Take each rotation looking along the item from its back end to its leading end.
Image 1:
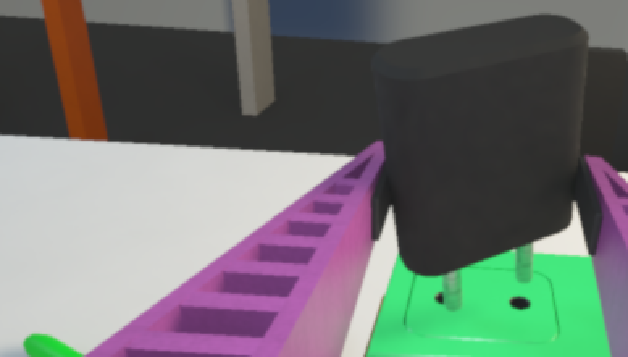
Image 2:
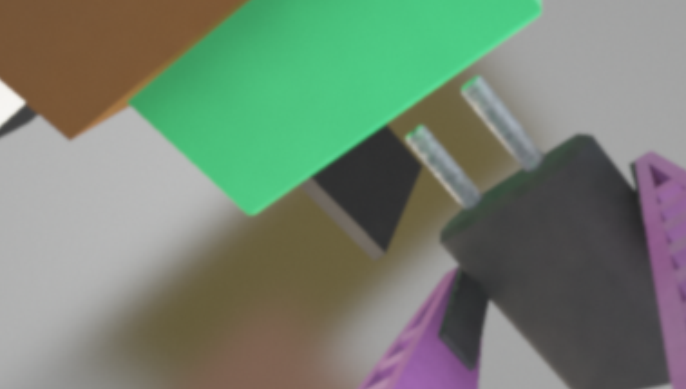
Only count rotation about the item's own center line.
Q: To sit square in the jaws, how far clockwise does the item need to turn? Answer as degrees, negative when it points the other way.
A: 28

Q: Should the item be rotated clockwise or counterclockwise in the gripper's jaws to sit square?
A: clockwise
